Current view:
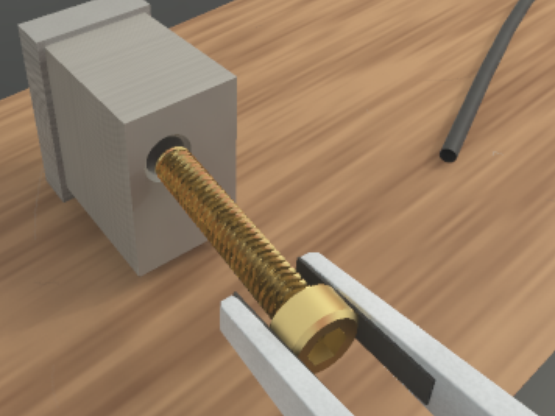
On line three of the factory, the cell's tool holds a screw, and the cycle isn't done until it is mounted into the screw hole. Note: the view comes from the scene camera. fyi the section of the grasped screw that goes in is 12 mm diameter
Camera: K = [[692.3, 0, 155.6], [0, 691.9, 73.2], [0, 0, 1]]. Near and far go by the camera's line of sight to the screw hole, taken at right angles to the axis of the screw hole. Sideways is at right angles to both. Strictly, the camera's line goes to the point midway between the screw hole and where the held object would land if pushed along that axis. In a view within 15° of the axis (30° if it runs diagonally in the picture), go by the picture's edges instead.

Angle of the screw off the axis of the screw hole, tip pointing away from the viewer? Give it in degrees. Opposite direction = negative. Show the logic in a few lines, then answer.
If it were straight, the screw would be seen about 49° from end-on
It's seen about 47° from end-on
Its back end leans 49 - 47 = 2° toward the viewer, so its tip points away from the viewer
Answer: 2
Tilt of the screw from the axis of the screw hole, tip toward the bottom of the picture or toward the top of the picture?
up
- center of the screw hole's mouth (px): (168, 158)
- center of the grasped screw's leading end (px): (172, 162)
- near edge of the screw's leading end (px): (162, 152)
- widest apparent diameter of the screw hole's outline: 46 px
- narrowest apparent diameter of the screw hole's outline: 30 px
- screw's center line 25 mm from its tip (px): (217, 215)
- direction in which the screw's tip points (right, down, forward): [-0.45, -0.46, 0.76]
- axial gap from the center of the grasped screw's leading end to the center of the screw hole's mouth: 2.1 mm
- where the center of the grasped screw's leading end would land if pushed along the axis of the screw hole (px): (168, 158)
